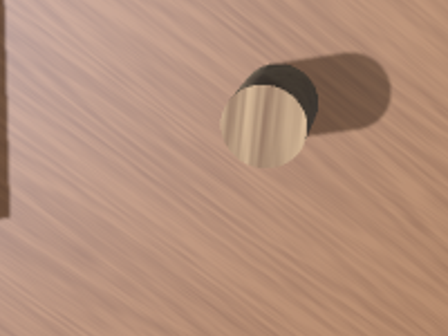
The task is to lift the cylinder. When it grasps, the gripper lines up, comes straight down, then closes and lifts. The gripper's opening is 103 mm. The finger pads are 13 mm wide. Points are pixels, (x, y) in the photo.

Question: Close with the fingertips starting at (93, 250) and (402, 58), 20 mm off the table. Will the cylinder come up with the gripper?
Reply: Yes.
